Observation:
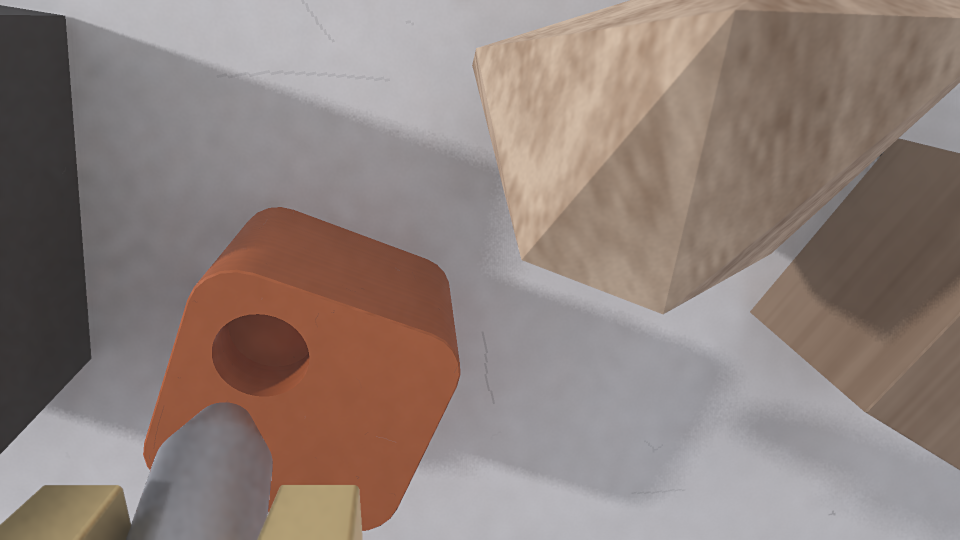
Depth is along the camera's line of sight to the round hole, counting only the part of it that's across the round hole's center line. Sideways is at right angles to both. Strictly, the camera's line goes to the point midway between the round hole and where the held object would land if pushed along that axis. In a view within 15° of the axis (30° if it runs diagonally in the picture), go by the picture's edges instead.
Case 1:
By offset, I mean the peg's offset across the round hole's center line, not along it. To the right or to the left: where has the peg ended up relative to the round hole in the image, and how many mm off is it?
To the left, 0.9 mm

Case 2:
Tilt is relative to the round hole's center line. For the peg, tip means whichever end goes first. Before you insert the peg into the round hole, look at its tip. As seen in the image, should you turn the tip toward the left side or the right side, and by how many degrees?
The right side, 8 degrees

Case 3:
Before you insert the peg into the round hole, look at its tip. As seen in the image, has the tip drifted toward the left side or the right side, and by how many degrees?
The left side, 8 degrees

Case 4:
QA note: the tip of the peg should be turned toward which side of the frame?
Right
